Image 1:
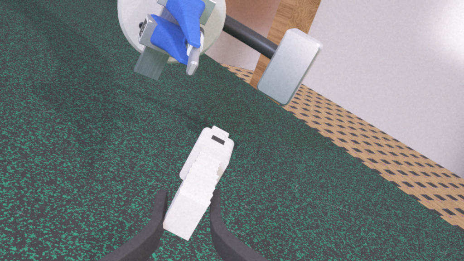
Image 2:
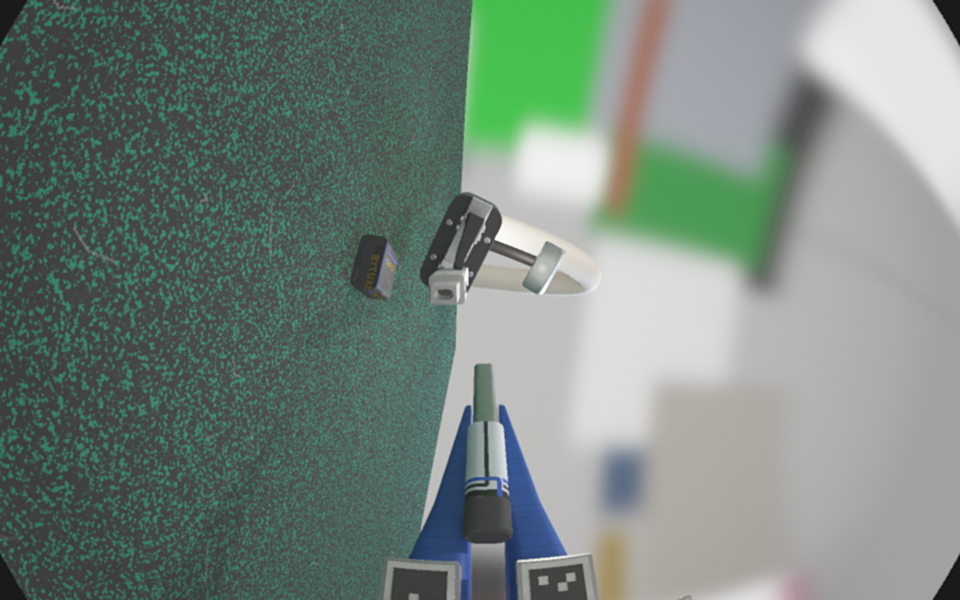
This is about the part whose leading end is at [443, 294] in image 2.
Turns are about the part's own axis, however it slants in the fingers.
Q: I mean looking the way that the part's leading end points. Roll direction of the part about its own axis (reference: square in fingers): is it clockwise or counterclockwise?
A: clockwise
